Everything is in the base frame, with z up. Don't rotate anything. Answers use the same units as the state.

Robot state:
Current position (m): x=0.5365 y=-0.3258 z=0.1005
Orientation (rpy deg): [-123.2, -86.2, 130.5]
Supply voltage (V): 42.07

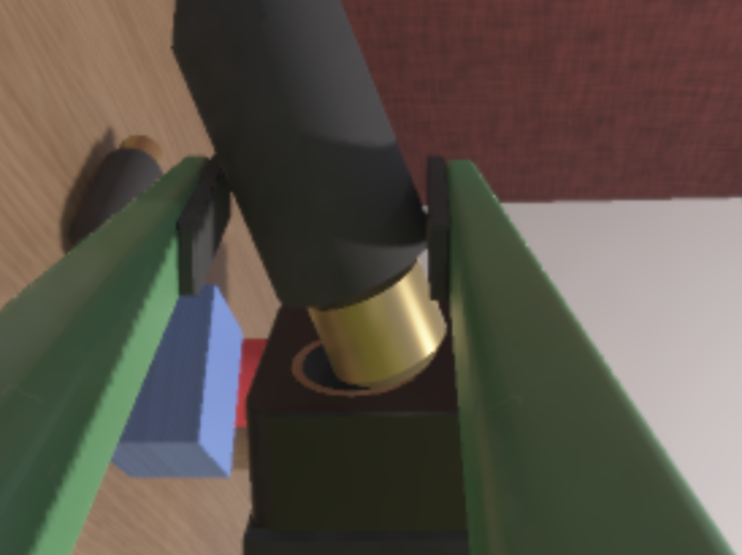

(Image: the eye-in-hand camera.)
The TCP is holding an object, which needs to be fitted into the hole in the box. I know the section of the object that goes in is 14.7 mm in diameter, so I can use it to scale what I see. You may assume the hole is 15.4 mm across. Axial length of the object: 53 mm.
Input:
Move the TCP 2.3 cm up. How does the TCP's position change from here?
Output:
x=0.0000 y=0.0000 z=0.0230
